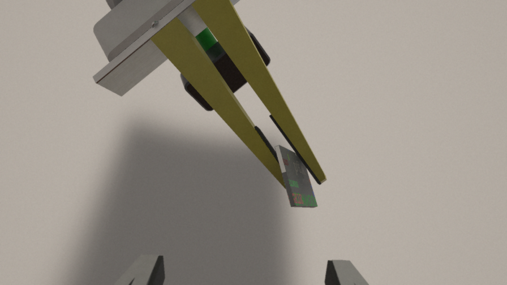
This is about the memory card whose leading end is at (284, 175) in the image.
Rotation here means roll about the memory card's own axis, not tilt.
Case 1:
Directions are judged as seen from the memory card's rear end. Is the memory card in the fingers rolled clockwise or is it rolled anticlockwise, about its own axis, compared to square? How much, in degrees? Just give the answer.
Anticlockwise, 19.0°

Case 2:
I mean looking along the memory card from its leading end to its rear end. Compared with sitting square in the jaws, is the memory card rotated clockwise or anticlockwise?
Clockwise

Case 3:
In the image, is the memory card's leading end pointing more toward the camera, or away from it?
Toward

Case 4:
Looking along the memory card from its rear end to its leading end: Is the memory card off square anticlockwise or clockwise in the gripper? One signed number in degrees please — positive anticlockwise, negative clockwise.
+19.0

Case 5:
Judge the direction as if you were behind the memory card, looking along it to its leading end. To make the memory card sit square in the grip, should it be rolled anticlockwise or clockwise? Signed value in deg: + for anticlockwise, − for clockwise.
-19.0
